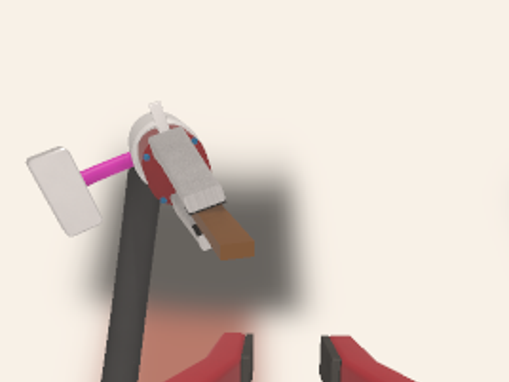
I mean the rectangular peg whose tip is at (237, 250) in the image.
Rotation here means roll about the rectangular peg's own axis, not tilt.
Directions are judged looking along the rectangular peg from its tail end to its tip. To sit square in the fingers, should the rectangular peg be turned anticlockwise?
No
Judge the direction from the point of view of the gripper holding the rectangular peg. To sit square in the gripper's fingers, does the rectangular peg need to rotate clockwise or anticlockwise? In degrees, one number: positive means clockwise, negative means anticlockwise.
15
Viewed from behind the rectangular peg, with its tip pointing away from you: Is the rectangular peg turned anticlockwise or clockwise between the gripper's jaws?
Anticlockwise
